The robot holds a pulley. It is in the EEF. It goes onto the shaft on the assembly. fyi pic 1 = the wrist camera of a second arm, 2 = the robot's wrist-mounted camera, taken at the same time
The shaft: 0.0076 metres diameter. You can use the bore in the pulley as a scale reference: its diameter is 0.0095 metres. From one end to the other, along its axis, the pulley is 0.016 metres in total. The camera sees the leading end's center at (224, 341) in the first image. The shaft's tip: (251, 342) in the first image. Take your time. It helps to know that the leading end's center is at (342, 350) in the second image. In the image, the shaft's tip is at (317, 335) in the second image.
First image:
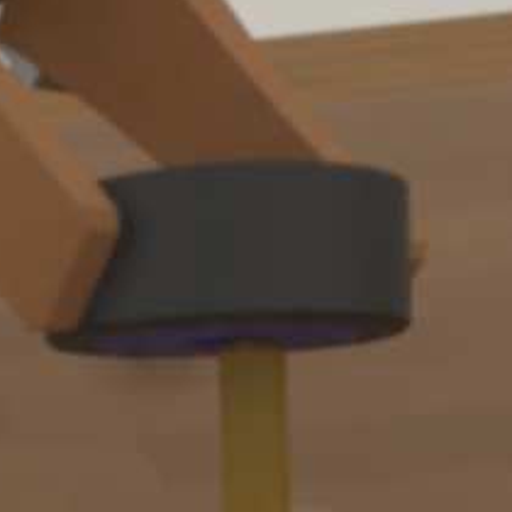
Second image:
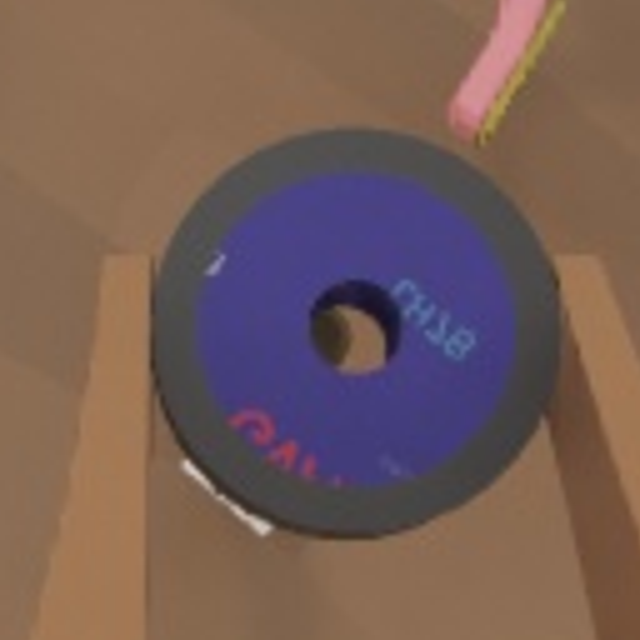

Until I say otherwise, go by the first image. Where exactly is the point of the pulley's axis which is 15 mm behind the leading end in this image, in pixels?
(220, 209)

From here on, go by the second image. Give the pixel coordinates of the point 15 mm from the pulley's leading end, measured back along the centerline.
(355, 327)

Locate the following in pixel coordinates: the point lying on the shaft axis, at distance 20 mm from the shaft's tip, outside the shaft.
(333, 303)

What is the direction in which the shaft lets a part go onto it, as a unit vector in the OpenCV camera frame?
[0.00, 0.17, 0.99]

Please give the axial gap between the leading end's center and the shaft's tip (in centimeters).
0.0 cm

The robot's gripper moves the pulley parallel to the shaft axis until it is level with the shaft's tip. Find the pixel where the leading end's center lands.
(342, 350)

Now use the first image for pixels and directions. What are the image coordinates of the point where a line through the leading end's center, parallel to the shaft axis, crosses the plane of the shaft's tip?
(224, 343)

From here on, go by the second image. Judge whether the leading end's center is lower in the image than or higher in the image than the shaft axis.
Lower

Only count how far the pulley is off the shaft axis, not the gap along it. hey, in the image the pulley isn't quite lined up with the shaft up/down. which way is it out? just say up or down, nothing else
down

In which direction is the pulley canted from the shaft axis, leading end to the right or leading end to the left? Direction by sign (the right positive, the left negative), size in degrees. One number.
0.0

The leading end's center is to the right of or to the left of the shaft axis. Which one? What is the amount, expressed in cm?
Right, 0.3 cm
